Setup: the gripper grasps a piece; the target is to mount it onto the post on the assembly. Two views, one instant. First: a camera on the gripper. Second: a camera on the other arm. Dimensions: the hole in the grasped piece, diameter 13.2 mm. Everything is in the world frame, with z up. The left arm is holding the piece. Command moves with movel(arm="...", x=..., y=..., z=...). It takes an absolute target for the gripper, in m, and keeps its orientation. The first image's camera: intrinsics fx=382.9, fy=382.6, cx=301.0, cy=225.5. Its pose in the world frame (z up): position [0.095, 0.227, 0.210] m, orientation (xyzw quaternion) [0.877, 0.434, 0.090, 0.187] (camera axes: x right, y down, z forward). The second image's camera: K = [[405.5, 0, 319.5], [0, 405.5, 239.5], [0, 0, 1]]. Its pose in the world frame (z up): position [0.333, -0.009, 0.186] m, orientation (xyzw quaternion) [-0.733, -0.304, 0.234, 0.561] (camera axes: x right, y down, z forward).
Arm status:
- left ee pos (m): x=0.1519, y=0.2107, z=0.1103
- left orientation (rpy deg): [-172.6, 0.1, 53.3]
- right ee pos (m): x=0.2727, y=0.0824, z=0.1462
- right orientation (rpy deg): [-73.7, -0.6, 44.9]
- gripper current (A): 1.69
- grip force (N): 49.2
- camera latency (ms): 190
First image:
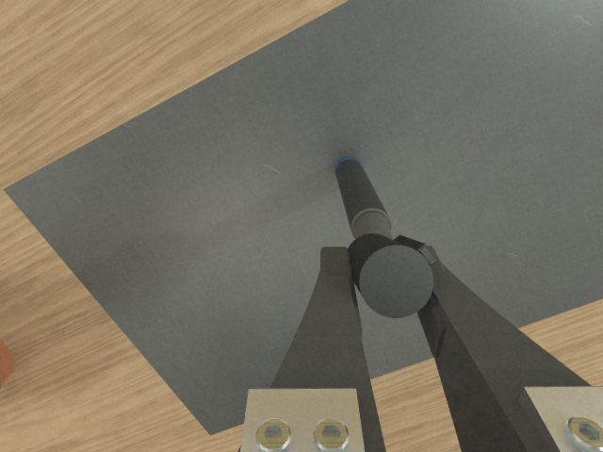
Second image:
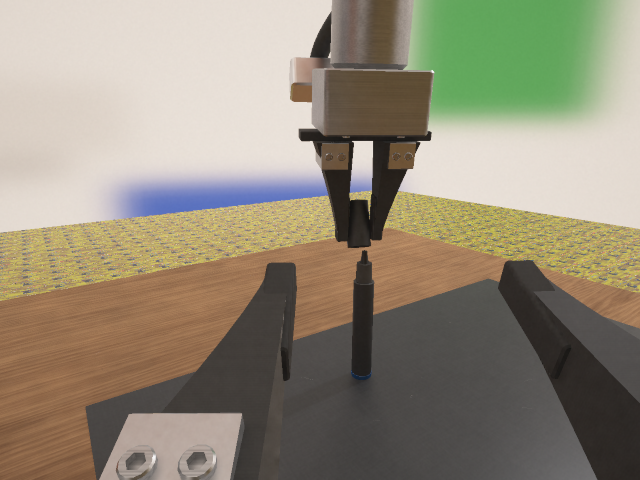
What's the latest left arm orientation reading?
[-172.6, 0.1, 53.3]

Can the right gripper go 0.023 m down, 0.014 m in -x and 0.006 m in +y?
movel(arm="right", x=0.2587, y=0.0884, z=0.1232)
